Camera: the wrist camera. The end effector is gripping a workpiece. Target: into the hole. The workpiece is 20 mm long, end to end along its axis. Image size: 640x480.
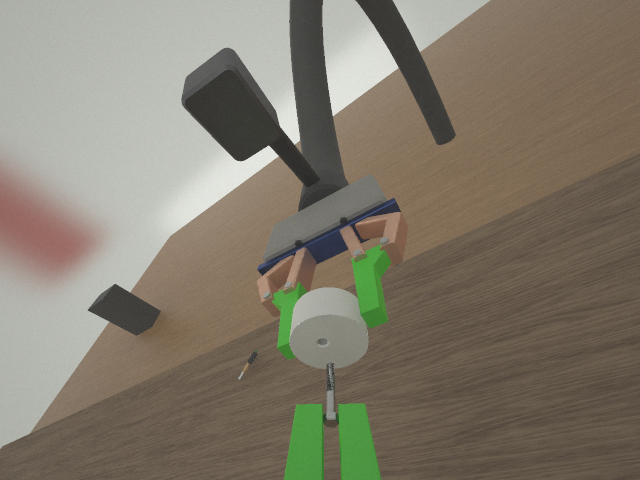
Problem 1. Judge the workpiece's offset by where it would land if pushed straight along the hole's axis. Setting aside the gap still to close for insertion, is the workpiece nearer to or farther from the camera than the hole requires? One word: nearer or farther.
nearer

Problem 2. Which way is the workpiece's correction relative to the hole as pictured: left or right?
Left
